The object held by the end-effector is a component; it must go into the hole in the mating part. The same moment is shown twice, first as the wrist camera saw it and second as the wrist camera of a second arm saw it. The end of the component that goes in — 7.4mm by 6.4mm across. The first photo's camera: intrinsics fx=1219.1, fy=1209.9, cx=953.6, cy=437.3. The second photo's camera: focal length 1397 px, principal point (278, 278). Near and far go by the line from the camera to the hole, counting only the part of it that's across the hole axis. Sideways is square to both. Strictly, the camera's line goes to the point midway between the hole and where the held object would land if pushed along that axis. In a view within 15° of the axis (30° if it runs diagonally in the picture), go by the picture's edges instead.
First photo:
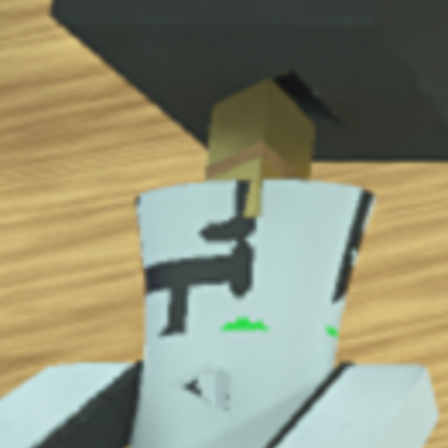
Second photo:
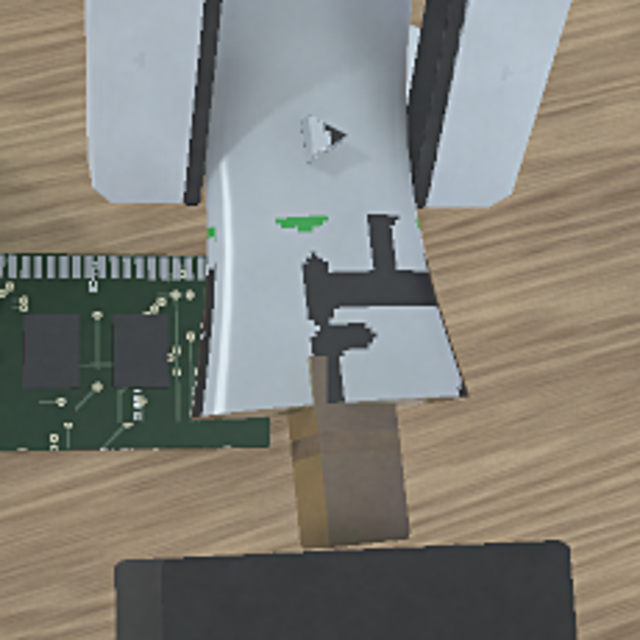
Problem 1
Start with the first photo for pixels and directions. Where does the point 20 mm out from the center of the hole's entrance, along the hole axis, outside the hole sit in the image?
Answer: (253, 328)
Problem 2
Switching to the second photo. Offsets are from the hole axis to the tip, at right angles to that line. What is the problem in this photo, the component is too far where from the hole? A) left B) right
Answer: B
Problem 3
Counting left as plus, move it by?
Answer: 1.7 mm
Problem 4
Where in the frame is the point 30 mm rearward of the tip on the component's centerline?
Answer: (300, 94)
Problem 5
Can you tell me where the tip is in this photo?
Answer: (347, 545)
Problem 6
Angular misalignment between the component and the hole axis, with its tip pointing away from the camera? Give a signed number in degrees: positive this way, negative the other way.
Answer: +1
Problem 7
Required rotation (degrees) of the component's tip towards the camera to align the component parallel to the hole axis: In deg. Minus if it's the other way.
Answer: +1
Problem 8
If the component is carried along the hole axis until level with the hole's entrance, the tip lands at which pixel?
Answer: (347, 549)
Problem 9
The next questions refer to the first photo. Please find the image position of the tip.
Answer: (266, 101)
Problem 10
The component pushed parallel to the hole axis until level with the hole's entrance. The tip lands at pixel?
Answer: (267, 99)
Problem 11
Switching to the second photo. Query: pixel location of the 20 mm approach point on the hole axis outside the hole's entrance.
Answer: (305, 242)
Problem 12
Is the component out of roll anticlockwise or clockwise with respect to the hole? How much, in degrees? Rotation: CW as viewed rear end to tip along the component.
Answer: 0°
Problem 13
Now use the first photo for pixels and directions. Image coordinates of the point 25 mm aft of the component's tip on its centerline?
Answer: (236, 391)
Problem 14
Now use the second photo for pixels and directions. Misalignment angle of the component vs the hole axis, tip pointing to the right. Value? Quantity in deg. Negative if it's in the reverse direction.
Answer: +3
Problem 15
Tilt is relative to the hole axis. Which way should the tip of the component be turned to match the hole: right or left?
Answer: Left
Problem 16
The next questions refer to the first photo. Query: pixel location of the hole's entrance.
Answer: (288, 100)
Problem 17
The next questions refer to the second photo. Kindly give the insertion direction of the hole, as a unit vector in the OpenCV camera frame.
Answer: [0.05, 0.98, -0.19]
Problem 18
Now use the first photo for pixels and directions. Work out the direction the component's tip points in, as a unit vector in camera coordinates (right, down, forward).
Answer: [-0.05, -0.96, 0.26]
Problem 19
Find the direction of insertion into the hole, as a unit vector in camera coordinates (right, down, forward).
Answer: [0.00, -0.97, 0.26]
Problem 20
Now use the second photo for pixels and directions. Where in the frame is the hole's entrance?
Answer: (321, 550)
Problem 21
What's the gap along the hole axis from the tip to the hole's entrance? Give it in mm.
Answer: 0.3 mm
